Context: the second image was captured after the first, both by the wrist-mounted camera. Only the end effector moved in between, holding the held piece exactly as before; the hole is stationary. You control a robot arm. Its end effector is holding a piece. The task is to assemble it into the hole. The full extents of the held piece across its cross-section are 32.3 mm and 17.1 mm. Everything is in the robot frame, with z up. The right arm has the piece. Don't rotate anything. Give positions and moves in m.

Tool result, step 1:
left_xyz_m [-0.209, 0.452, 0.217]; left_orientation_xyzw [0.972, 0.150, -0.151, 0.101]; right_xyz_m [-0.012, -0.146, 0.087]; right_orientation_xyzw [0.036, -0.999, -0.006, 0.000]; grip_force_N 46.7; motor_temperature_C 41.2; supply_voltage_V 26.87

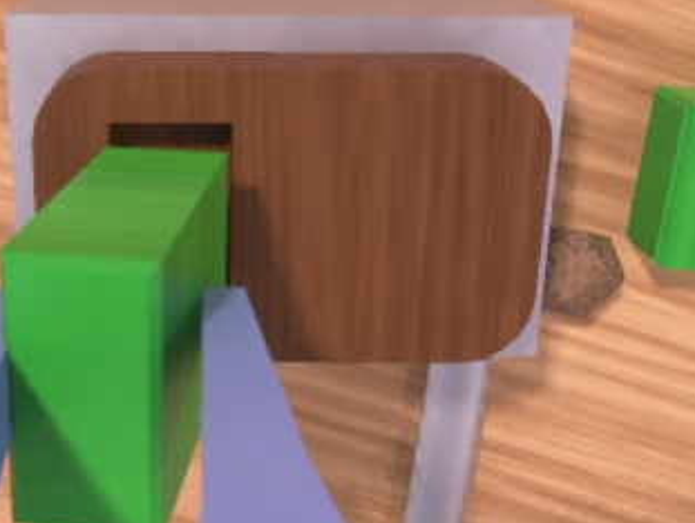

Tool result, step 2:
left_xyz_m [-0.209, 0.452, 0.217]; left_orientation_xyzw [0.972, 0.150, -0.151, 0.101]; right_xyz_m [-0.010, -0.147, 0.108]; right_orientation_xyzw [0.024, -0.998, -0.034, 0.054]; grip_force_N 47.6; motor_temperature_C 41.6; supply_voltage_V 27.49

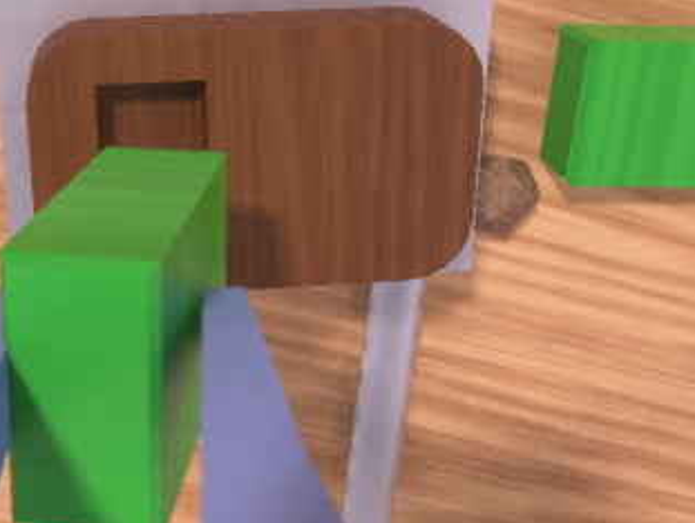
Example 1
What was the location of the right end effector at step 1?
[-0.012, -0.146, 0.087]
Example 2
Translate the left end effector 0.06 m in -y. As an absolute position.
[-0.209, 0.392, 0.217]
